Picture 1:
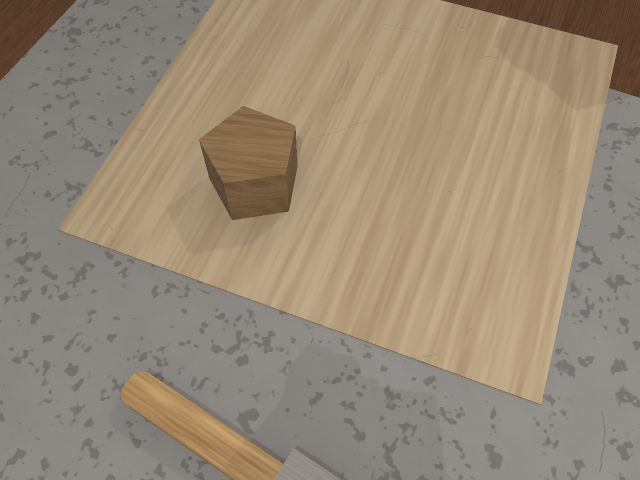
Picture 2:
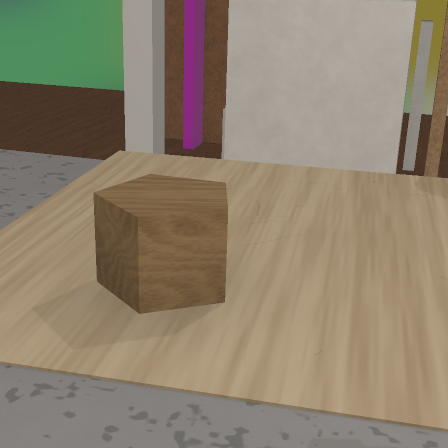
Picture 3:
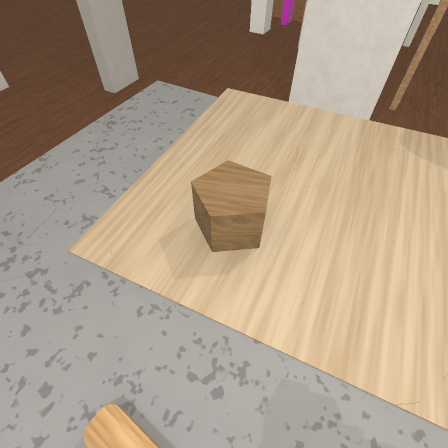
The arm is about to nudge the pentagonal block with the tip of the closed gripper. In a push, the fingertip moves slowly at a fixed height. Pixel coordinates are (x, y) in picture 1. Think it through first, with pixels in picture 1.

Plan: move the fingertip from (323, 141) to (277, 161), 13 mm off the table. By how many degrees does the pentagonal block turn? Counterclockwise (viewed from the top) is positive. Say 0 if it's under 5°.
Center of mass: (252, 165)
The line of the push goes through the center of mass.
That leaves almost no lever to turn it.
Answer: 0
